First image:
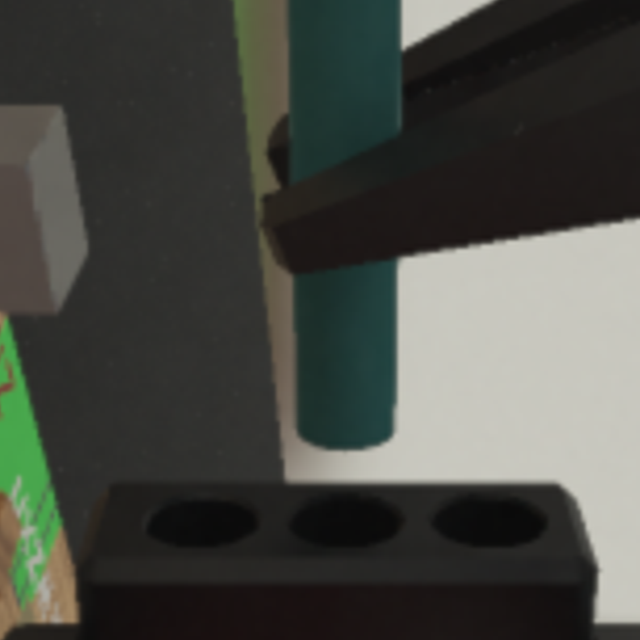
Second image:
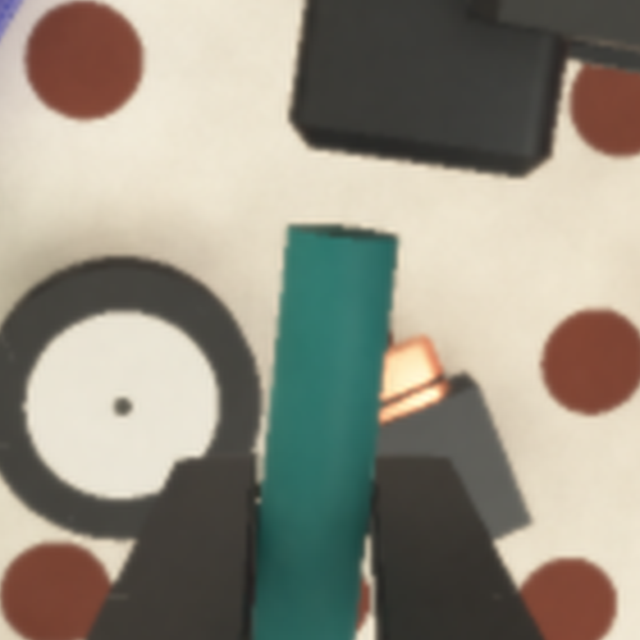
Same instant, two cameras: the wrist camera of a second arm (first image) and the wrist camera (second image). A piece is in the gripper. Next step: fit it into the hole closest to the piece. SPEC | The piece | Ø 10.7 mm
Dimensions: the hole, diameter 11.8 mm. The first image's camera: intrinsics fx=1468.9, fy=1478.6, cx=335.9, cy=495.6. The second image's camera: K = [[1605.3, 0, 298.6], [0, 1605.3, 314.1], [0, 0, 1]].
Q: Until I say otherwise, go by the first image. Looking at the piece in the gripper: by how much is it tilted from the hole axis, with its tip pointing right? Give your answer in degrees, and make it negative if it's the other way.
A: +0.3

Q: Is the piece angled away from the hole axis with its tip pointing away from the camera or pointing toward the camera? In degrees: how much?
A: Away, 2.3°

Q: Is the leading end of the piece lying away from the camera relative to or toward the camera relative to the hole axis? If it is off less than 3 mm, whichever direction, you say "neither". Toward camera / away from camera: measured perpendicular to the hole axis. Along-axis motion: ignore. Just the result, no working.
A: Away

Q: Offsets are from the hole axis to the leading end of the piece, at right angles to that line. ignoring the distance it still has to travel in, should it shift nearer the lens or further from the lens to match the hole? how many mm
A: nearer the lens, 4.5 mm

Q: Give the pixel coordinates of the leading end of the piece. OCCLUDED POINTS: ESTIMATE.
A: (345, 428)

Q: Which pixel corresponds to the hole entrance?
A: (345, 519)

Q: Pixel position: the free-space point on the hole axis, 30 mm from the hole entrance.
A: (346, 246)

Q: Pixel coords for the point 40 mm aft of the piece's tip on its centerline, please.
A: (344, 44)

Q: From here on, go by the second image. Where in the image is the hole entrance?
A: (404, 147)

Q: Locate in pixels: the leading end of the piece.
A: (343, 231)

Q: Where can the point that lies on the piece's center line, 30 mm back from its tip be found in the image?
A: (311, 537)

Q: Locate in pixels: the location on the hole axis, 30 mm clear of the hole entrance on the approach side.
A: (357, 457)

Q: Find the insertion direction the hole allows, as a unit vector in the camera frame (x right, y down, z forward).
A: [0.14, -0.98, -0.16]

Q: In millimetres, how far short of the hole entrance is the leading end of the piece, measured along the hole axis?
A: 8.6 mm

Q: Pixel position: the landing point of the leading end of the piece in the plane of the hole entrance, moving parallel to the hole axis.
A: (356, 140)

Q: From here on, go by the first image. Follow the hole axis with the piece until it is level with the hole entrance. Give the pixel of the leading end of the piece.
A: (345, 500)

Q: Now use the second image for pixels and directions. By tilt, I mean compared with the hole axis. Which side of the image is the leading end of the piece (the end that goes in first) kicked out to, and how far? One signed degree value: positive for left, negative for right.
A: 2.3°

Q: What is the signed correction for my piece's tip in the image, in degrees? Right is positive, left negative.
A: 2.3°
